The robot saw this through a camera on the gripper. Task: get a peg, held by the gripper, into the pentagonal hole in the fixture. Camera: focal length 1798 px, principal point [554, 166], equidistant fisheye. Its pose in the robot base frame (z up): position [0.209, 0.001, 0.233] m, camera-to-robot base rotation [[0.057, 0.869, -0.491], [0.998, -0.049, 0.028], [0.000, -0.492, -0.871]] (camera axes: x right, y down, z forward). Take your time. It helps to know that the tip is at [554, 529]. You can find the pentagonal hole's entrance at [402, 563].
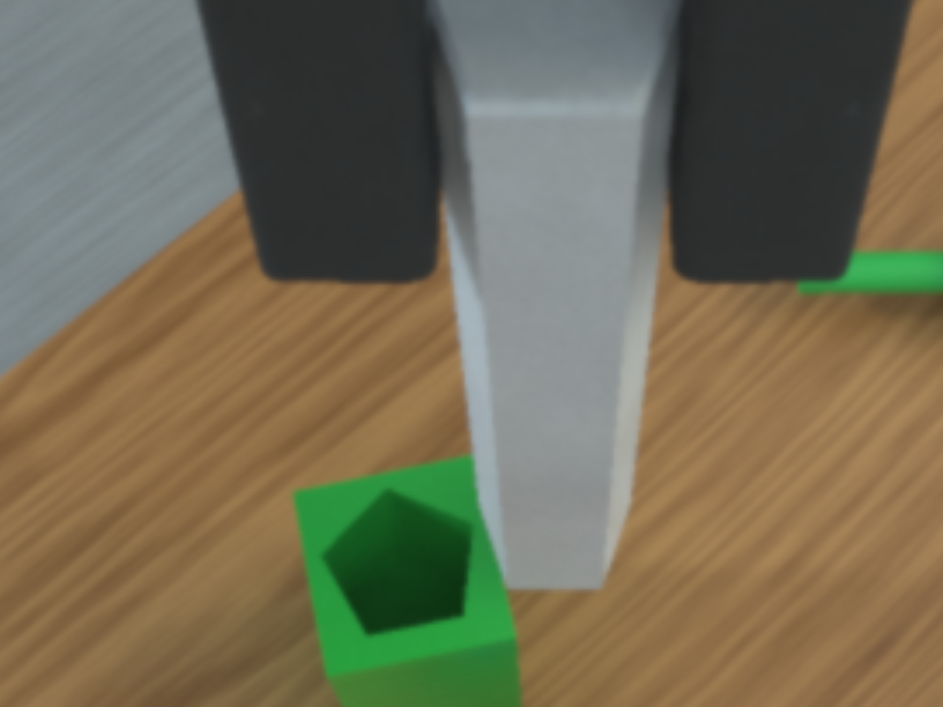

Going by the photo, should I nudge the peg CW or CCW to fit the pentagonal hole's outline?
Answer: Nudge it 13° CCW.
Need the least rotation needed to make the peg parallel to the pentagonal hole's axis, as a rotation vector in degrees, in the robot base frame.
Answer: [0, 0, 0]
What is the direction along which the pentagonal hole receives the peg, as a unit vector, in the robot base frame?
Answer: [0.00, 0.00, -1.00]
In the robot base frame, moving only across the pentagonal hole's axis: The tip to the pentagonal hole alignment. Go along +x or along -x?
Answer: +x
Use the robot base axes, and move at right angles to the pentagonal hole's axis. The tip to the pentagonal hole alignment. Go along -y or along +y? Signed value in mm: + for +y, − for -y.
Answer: -17.3
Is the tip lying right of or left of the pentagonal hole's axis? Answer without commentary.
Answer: Right
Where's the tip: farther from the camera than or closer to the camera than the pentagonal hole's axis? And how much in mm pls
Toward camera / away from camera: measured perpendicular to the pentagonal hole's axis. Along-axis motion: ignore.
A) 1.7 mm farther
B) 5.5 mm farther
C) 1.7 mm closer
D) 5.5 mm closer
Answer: A
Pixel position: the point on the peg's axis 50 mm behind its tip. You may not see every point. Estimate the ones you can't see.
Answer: [554, 353]
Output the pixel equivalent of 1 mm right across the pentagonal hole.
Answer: 8.9
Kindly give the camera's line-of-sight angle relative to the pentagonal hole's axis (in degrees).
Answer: 17 degrees
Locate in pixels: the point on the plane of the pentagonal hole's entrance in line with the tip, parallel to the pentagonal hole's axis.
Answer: [554, 530]
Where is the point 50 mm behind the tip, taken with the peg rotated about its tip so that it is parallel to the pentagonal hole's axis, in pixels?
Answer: [554, 353]
